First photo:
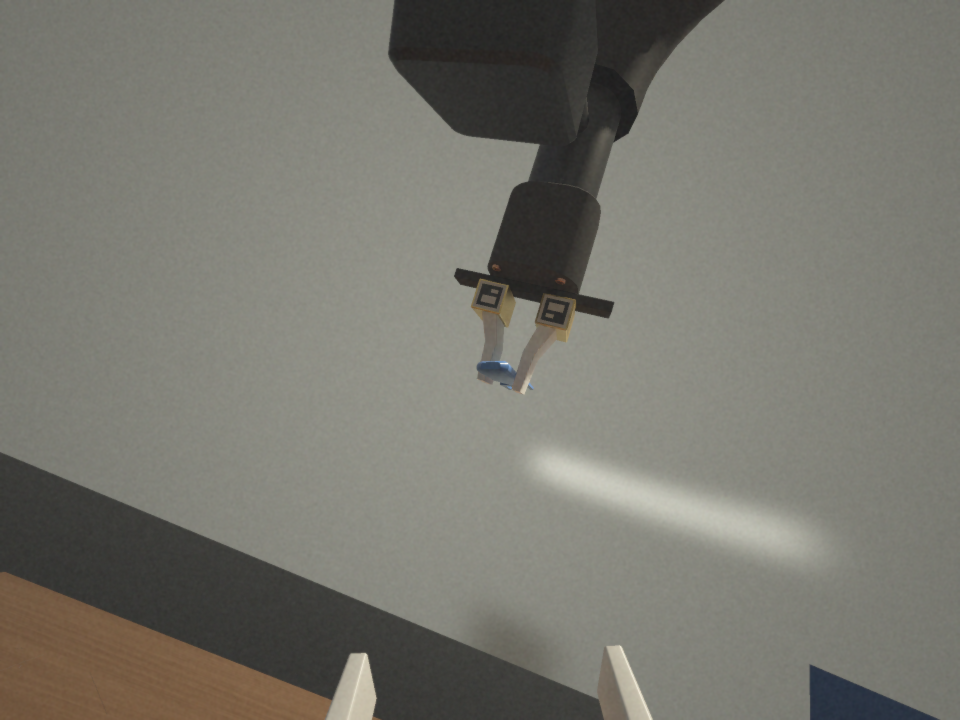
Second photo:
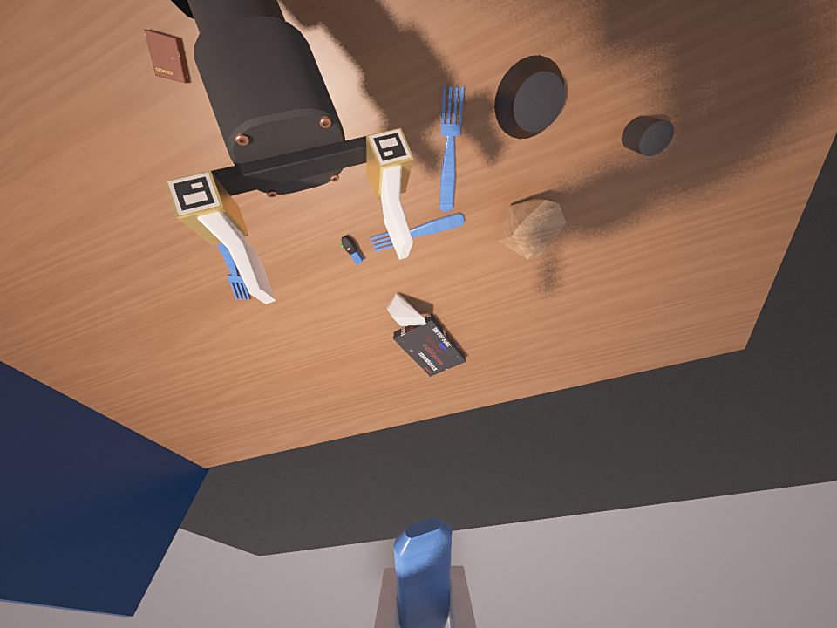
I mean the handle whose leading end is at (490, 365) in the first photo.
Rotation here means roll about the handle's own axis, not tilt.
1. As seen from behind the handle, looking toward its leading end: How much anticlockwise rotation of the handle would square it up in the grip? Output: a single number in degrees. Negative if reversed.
17
